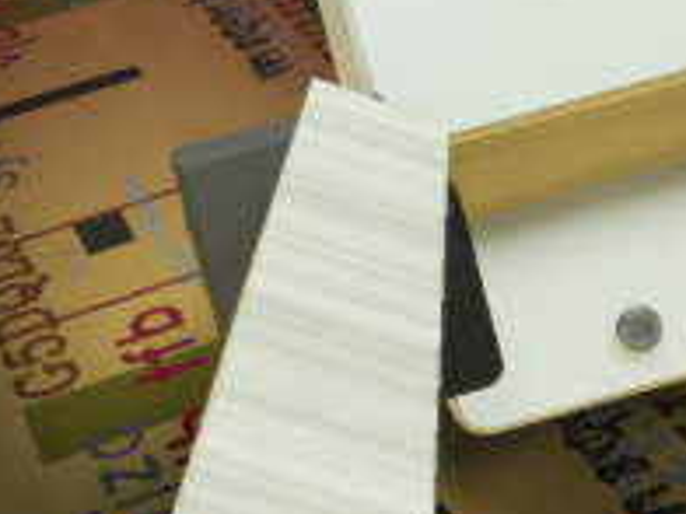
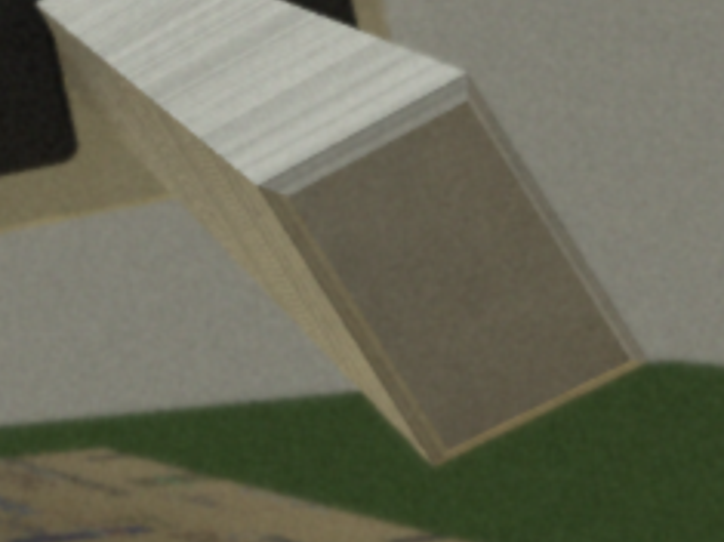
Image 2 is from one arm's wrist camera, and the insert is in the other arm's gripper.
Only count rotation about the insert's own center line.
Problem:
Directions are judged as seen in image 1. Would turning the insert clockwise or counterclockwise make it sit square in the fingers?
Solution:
counterclockwise

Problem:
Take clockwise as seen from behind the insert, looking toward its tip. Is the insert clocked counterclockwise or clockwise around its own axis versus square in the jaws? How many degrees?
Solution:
18.7° clockwise

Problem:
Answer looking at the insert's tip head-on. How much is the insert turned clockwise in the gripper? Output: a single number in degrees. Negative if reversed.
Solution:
-18.7
